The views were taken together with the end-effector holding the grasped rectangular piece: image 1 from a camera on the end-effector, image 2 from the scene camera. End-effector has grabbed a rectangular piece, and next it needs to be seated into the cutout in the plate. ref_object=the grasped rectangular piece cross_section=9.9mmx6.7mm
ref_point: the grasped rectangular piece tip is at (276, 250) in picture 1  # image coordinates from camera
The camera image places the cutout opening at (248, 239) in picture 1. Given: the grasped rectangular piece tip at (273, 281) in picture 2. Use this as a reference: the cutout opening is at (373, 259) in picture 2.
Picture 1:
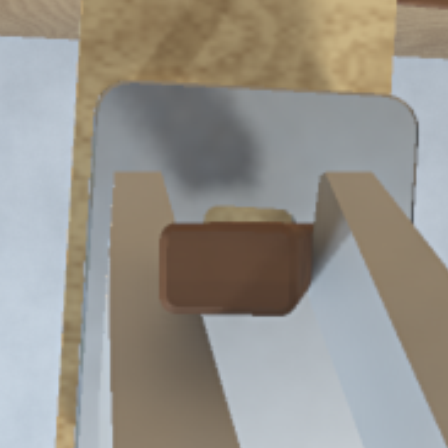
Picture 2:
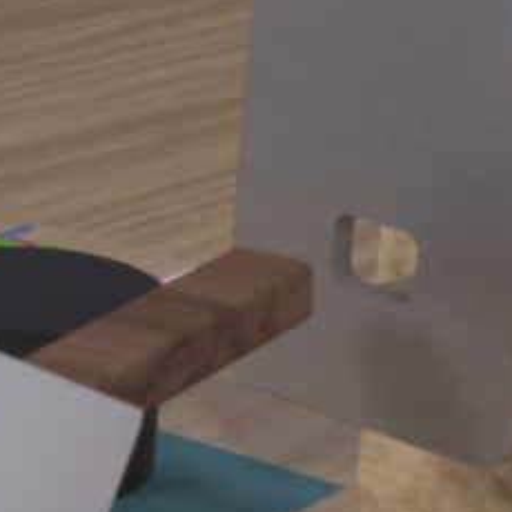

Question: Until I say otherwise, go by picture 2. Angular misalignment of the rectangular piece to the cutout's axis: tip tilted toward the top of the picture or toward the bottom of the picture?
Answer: up
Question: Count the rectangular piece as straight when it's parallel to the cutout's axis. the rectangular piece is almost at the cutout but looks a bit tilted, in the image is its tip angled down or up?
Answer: its tip is angled up.
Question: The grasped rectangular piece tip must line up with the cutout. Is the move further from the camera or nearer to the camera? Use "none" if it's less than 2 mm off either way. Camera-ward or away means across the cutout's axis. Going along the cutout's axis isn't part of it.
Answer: none
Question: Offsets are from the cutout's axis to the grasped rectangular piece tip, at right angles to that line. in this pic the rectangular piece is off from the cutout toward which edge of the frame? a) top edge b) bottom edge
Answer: a
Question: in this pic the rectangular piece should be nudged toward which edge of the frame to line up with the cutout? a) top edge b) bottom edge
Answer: b
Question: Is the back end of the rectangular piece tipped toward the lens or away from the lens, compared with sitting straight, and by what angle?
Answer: Toward the lens, 6.9°
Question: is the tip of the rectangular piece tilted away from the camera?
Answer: yes
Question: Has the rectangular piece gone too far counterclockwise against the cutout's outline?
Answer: Yes
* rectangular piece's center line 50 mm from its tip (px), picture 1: (254, 259)
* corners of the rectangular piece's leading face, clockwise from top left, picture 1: (238, 226), (314, 227), (314, 275), (238, 273)
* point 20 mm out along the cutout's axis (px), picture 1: (268, 253)
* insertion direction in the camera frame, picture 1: [0.09, -0.02, 1.00]
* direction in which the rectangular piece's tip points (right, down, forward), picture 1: [0.24, 0.05, 0.97]
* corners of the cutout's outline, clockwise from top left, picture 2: (335, 210), (418, 236), (411, 309), (328, 282)
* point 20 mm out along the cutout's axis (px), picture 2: (251, 295)
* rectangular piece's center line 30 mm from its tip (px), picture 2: (113, 369)
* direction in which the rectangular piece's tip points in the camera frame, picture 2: [0.53, -0.32, 0.79]
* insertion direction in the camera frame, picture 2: [0.66, -0.22, 0.72]
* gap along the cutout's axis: 14.6 mm
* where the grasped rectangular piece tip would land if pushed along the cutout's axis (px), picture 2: (361, 256)
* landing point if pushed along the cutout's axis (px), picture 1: (261, 240)
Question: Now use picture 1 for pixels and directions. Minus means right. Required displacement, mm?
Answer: 1.6 mm
